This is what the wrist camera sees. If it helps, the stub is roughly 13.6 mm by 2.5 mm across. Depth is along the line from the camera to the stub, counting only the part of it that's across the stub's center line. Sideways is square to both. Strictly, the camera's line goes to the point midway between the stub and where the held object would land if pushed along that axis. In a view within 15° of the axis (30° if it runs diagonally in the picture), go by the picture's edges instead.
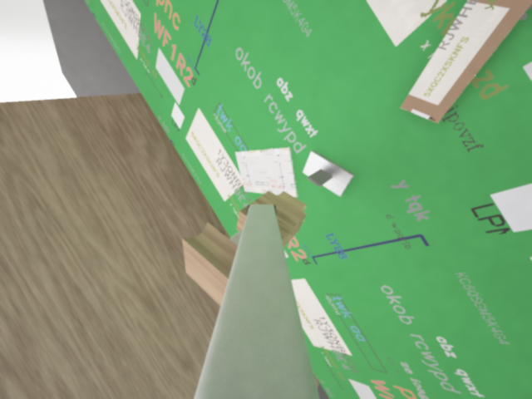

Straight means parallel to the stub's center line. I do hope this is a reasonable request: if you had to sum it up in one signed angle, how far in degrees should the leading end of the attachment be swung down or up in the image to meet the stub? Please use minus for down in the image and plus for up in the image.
-4.2°

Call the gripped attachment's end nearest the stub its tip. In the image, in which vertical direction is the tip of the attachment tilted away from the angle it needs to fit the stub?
Up

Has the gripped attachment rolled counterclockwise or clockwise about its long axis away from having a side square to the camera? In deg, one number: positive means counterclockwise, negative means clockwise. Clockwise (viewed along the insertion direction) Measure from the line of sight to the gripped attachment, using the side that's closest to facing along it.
22.2

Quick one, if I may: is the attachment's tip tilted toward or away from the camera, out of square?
Away

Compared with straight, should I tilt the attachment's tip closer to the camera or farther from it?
Closer to the camera.

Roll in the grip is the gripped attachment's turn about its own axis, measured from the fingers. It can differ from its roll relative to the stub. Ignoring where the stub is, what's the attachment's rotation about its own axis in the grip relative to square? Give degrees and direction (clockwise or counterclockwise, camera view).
11.9° clockwise

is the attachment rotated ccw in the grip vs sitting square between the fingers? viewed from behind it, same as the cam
no

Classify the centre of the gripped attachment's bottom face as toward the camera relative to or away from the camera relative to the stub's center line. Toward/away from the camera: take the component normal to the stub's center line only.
away

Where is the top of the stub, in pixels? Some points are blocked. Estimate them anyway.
(313, 181)

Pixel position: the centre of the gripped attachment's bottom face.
(293, 202)

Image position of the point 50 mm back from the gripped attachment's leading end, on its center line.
(254, 236)

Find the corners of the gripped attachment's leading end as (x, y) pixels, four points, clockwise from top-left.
(283, 190), (307, 204), (302, 214), (280, 200)

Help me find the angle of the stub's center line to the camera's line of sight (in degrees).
36.5°

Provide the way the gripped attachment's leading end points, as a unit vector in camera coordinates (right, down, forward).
[0.59, -0.44, 0.67]

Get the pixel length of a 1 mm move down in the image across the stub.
1.2

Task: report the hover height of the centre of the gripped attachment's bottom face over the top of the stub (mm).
25.0 mm

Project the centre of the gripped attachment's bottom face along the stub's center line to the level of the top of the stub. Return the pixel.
(309, 191)

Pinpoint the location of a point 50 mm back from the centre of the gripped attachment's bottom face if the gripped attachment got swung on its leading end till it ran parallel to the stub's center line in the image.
(250, 232)
